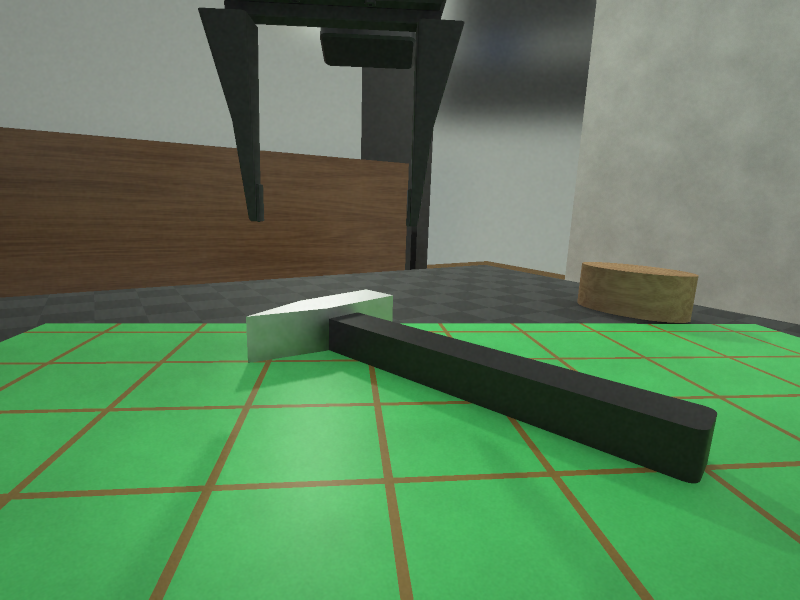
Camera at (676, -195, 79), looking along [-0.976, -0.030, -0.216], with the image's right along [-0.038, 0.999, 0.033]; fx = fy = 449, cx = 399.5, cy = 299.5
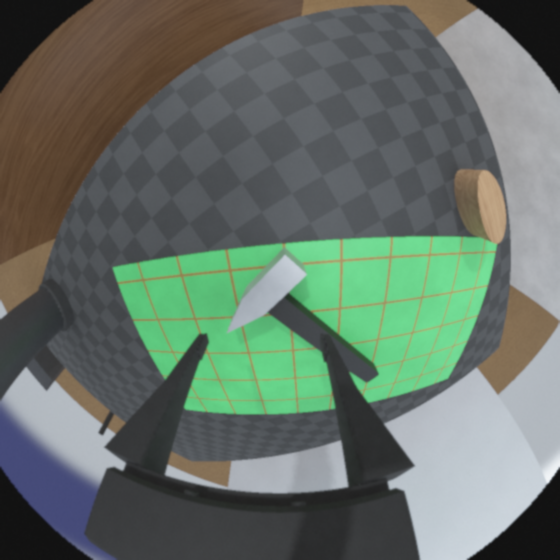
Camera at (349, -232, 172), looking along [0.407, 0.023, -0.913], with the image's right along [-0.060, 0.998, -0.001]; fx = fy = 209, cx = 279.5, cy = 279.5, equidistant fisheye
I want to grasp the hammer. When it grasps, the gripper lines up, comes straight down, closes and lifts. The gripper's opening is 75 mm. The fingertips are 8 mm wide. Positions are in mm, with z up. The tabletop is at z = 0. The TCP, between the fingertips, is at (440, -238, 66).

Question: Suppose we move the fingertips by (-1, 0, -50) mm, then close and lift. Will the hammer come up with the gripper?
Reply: Yes

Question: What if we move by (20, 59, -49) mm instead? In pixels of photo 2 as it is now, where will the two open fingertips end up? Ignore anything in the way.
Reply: (289, 324) and (367, 321)

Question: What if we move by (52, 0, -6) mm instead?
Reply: (219, 378) and (307, 380)

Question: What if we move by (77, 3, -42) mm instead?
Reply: (232, 367) and (303, 368)

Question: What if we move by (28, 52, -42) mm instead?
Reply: (281, 335) and (360, 332)
